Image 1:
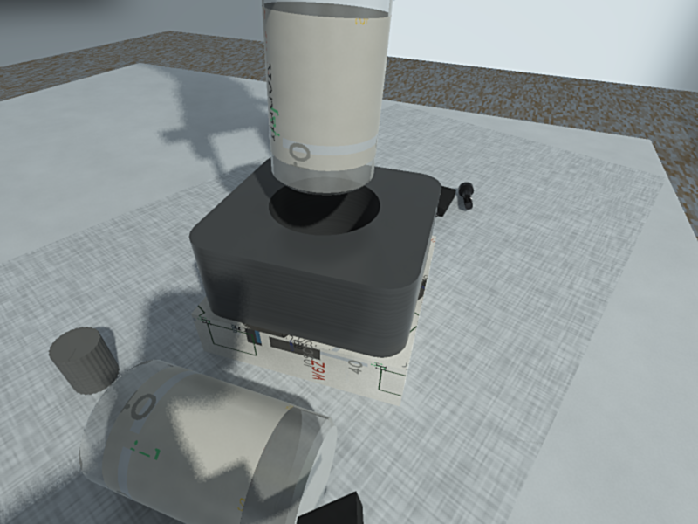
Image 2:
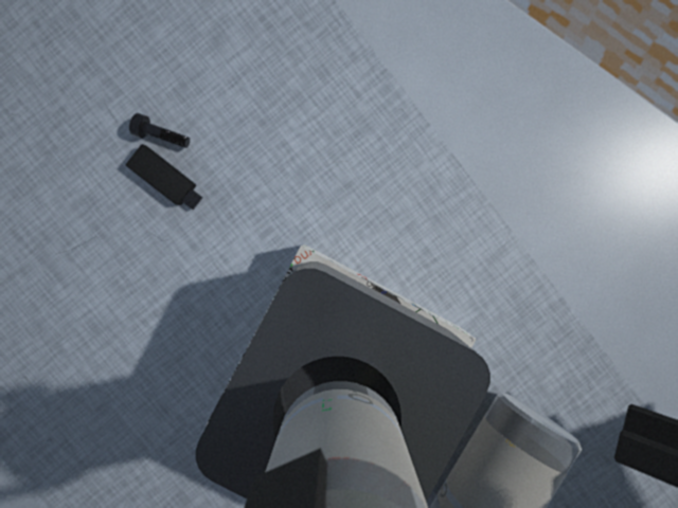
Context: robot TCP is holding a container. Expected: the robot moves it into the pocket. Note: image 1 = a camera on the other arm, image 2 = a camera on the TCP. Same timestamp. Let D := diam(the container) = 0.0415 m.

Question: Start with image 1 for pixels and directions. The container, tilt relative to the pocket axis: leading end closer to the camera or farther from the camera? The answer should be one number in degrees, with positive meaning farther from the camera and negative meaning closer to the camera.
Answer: -1

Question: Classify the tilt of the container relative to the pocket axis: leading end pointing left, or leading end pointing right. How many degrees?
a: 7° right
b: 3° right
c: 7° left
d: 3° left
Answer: d

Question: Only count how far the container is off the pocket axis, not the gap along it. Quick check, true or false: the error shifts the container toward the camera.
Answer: True

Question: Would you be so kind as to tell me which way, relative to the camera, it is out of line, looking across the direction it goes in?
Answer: Toward the camera
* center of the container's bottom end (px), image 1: (323, 173)
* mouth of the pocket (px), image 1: (324, 202)
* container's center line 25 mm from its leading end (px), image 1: (324, 111)
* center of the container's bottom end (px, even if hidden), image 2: (340, 439)
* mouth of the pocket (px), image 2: (337, 419)
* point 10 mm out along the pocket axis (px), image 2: (337, 431)
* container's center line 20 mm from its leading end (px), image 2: (340, 468)
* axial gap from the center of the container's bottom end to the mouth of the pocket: 14.7 mm
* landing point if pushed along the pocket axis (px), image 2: (339, 421)
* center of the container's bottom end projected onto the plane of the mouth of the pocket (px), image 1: (323, 203)
